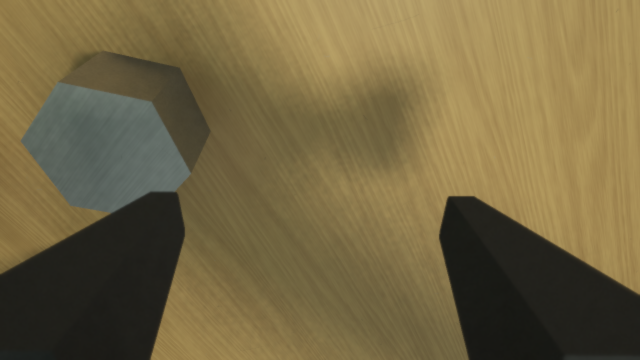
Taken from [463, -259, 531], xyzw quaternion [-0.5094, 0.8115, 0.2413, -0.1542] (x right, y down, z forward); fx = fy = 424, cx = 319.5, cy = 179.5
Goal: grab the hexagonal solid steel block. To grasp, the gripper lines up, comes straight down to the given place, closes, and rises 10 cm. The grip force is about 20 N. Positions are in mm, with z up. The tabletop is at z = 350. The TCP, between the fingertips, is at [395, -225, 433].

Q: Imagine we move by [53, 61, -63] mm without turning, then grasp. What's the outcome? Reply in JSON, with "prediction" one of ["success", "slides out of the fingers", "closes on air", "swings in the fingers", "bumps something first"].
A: {"prediction": "slides out of the fingers"}

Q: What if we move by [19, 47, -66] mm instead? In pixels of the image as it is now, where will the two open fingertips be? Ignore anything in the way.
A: [103, 123] and [283, 126]
